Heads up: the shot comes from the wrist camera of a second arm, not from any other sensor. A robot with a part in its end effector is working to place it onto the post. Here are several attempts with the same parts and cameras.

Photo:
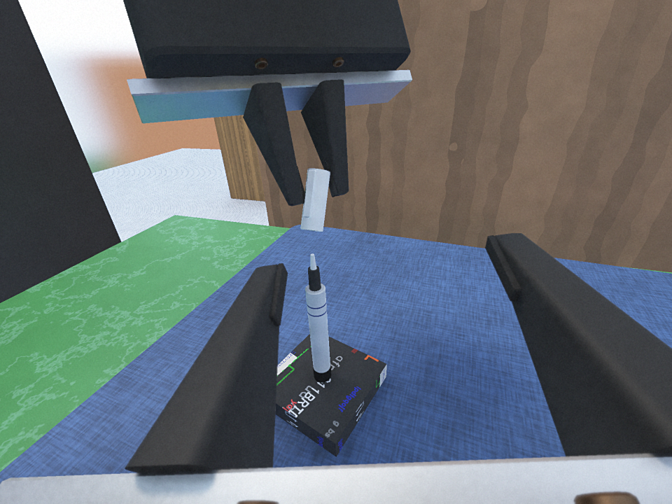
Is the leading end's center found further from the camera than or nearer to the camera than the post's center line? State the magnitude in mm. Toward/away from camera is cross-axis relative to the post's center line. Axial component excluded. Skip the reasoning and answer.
1 mm nearer
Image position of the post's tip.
(312, 254)
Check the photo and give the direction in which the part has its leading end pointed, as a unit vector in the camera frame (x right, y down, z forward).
[-0.13, 0.99, 0.08]

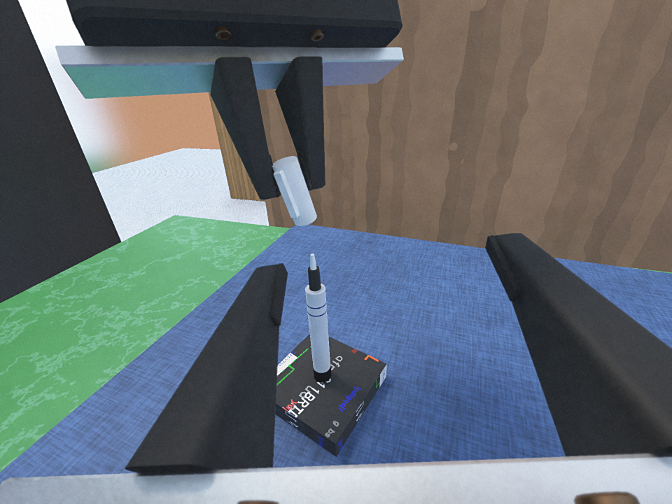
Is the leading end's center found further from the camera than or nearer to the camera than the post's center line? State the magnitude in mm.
4 mm nearer
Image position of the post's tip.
(312, 254)
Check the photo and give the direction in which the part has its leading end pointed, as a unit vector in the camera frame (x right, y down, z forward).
[0.25, 0.77, 0.58]

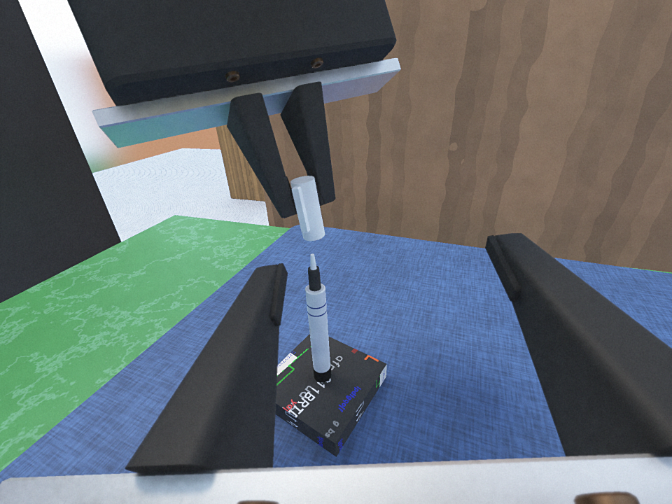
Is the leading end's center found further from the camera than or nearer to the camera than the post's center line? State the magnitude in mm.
1 mm nearer
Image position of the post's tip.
(312, 254)
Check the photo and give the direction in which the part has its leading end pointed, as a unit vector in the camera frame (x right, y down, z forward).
[0.15, 0.85, 0.50]

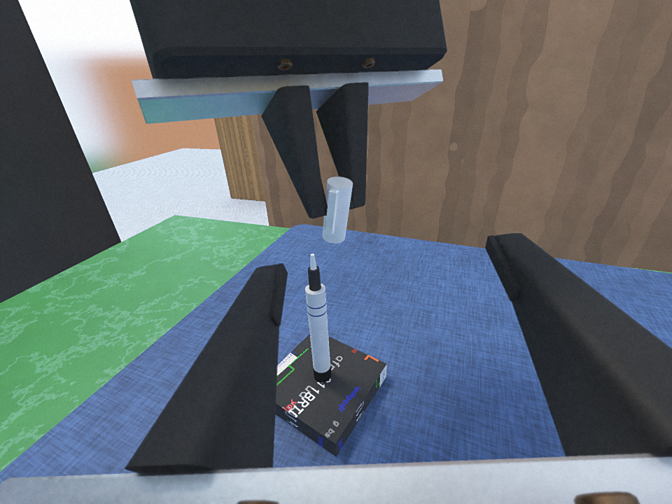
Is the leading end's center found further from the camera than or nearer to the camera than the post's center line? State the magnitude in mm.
5 mm nearer
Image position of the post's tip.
(312, 254)
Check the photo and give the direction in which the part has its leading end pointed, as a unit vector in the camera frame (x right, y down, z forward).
[-0.10, 0.79, 0.61]
